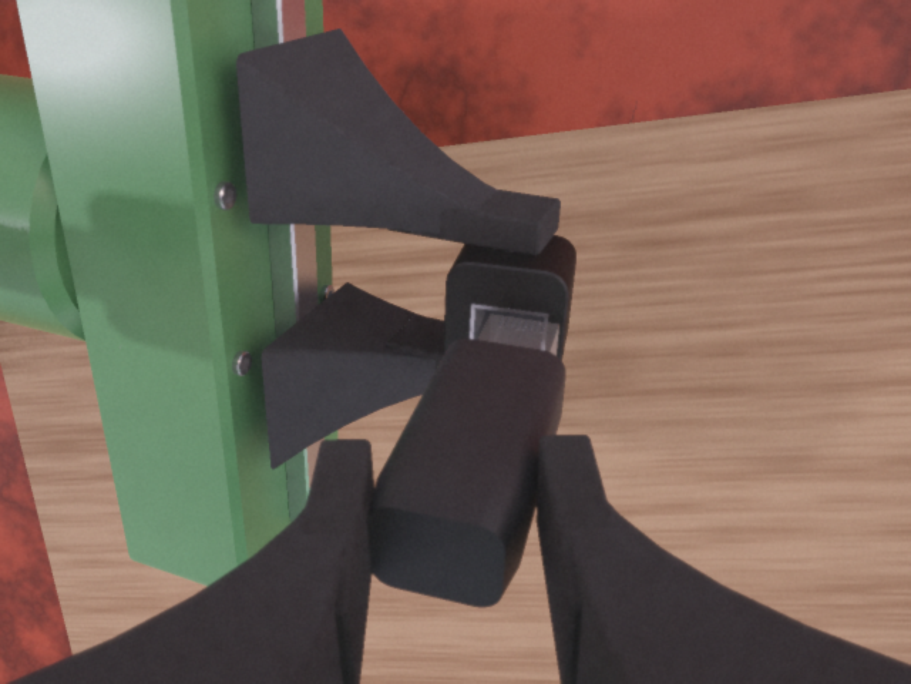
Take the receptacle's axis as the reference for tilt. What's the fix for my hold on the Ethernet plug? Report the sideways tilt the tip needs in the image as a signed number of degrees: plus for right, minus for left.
-3°
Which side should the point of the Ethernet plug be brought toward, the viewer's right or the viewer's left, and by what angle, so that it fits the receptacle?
The viewer's left, 3°
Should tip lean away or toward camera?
away
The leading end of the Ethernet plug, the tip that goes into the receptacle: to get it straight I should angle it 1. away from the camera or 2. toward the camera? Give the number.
1
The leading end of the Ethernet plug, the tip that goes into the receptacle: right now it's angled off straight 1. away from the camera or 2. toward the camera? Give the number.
2
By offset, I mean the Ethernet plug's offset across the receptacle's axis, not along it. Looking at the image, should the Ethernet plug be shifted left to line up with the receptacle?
Yes
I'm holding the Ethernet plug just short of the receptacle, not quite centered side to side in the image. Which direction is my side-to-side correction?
Leftward.
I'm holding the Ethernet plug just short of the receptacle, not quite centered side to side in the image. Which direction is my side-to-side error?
Rightward.
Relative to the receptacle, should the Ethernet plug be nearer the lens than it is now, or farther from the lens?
Farther
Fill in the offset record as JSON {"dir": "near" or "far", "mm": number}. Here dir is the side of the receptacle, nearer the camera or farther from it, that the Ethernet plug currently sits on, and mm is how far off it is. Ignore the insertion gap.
{"dir": "near", "mm": 1.1}
